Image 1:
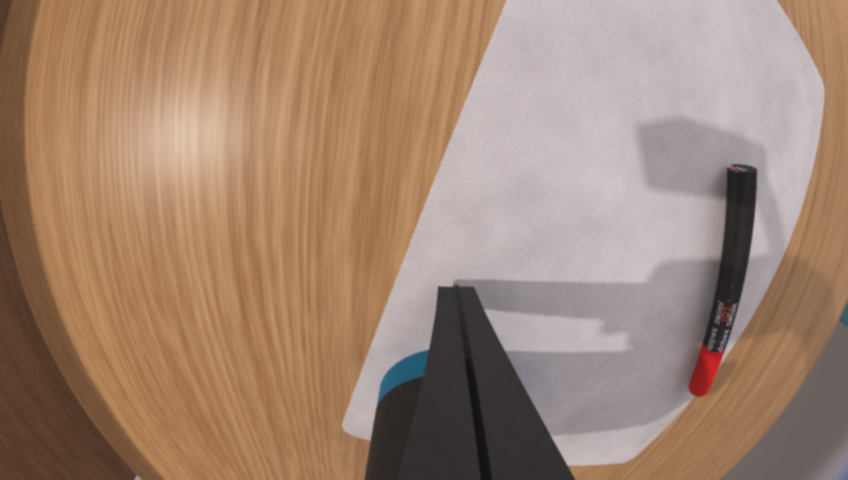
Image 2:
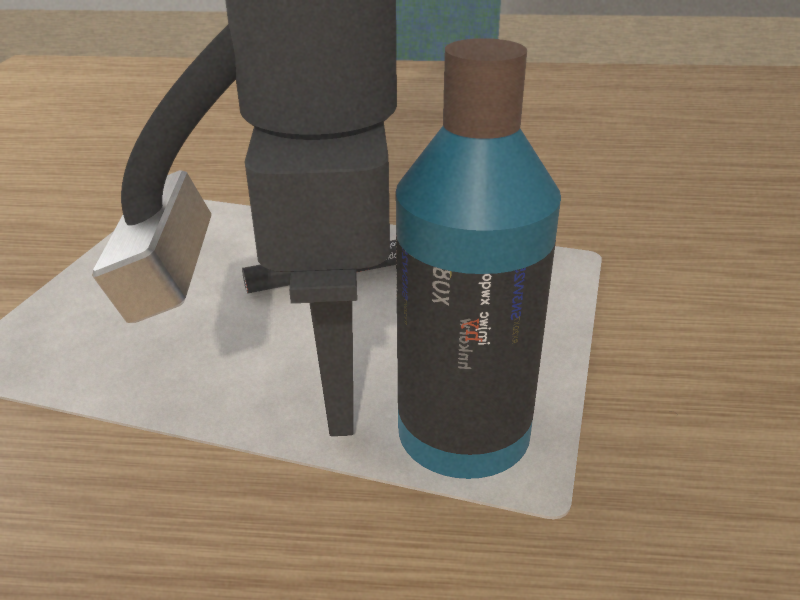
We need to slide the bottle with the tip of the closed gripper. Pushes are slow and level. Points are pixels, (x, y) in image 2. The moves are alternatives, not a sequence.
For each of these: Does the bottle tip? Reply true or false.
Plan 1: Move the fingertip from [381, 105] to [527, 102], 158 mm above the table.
true
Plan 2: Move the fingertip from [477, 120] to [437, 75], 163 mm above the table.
true
